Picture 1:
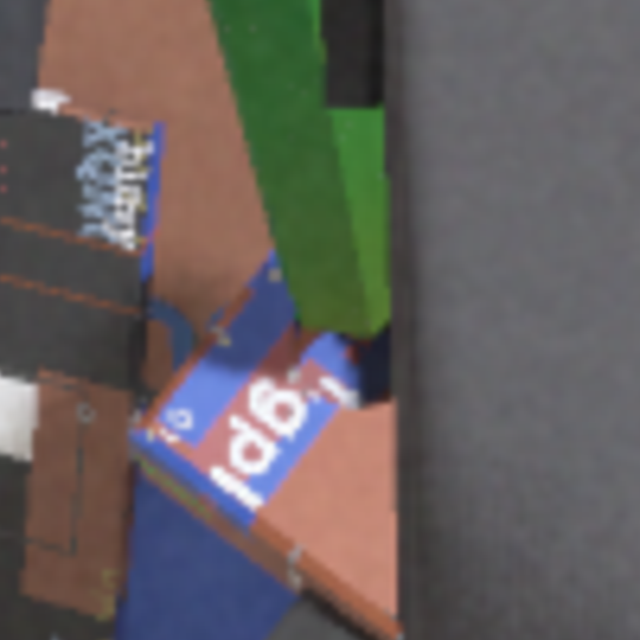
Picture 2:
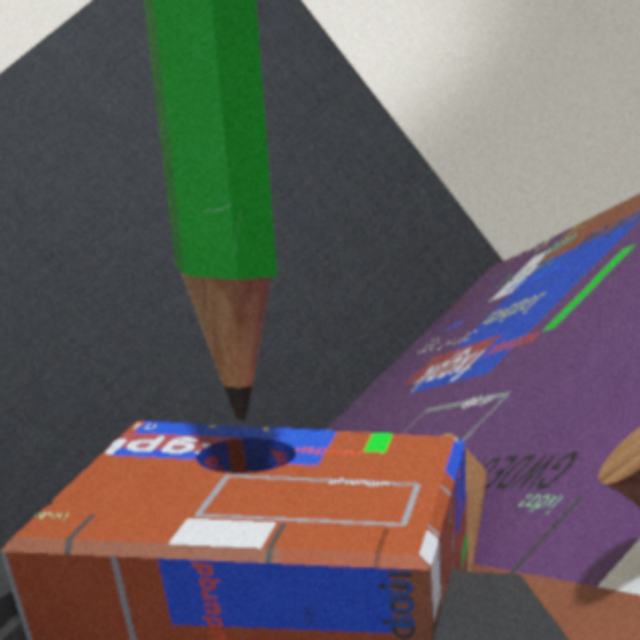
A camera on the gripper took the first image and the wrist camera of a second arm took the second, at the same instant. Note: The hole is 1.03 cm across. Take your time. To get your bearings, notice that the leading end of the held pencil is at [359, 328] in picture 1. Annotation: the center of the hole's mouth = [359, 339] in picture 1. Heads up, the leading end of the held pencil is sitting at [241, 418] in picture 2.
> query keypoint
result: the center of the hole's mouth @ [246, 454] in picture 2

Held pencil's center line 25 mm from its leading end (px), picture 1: [339, 227]
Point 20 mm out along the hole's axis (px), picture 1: [360, 282]
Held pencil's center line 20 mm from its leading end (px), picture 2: [220, 211]
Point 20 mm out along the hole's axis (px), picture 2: [217, 258]
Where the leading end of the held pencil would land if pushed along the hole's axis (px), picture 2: [246, 455]
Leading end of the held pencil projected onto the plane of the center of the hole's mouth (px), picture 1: [359, 339]
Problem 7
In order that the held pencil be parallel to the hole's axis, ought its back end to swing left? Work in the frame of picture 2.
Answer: Yes
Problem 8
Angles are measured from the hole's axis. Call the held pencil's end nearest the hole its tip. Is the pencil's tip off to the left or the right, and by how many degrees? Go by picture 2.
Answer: The left, 3°
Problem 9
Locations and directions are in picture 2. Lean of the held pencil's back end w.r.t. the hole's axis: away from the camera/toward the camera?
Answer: Away
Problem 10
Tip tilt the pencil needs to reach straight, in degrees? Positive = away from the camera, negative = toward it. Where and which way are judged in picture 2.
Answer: +5°
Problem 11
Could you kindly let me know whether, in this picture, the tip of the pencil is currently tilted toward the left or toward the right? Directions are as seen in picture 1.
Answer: The tip is tilted toward the right.
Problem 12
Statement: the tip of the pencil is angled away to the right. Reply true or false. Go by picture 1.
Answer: true
